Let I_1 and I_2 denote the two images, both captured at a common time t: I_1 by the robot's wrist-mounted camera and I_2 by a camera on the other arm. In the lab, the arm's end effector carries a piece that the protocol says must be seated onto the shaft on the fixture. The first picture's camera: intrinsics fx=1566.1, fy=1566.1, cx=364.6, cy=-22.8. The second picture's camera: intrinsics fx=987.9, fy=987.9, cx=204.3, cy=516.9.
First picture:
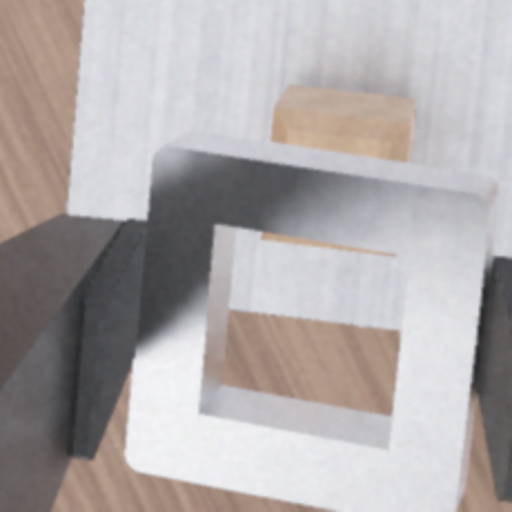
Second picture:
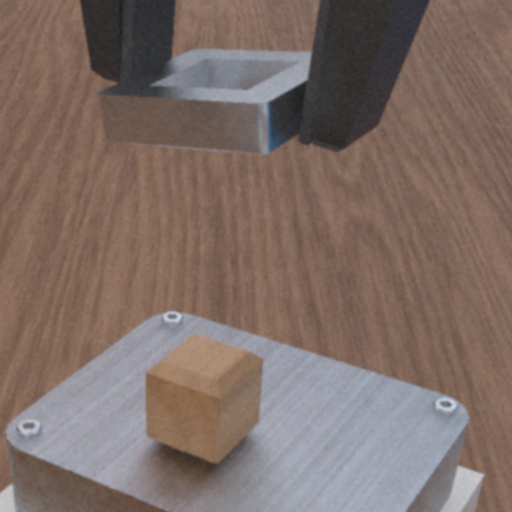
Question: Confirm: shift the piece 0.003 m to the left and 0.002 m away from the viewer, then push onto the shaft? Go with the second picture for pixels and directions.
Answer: No. Swing the piece's tail end 6.8° to the right and 3.5° toward the viewer, pivoting on its leading end. Then make that move, and guide it straight on.
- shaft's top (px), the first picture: (333,186)
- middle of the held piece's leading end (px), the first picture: (321,311)
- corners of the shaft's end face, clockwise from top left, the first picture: (287,129), (390,141), (379,242), (277,230)
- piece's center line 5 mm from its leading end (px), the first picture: (307,330)
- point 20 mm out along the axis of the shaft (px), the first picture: (314,235)
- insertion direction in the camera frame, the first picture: [0.08, -0.11, 0.99]
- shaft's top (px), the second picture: (205,356)
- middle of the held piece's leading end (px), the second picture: (229,121)
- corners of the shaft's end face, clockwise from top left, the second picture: (160,360), (194,333), (249,351), (216,380)
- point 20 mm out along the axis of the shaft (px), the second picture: (208,251)
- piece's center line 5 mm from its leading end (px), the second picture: (226,85)
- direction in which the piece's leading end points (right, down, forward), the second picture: [0.09, 0.80, 0.59]
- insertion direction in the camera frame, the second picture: [-0.03, 0.76, 0.64]
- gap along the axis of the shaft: 0.042 m
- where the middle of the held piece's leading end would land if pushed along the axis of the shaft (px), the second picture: (219,361)
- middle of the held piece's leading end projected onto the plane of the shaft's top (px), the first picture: (360,190)
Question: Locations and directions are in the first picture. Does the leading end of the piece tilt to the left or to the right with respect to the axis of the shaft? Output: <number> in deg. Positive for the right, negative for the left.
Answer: 7.6
